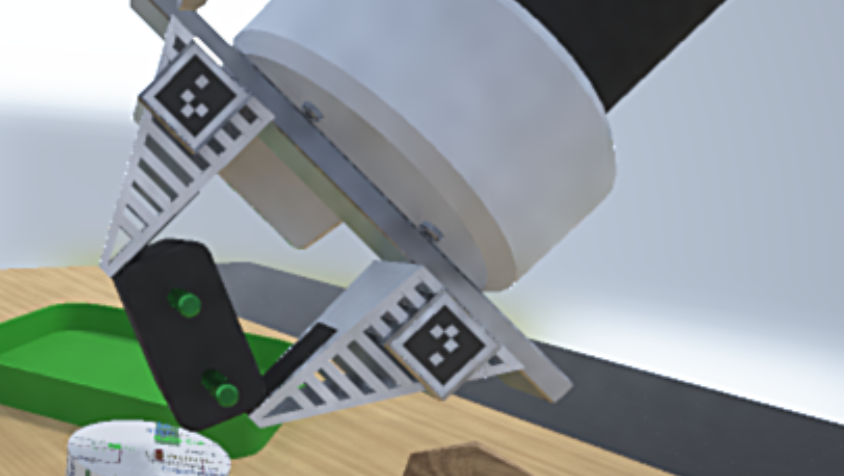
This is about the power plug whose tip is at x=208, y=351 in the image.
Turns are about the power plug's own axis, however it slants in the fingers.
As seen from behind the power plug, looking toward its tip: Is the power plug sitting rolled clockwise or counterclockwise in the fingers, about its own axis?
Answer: Counterclockwise

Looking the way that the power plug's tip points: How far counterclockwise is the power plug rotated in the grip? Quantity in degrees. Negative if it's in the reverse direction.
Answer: 22

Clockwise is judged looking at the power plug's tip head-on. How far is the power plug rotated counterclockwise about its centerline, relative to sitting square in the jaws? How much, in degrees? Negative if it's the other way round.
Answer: -22

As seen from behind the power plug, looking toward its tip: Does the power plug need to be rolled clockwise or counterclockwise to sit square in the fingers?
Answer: Clockwise
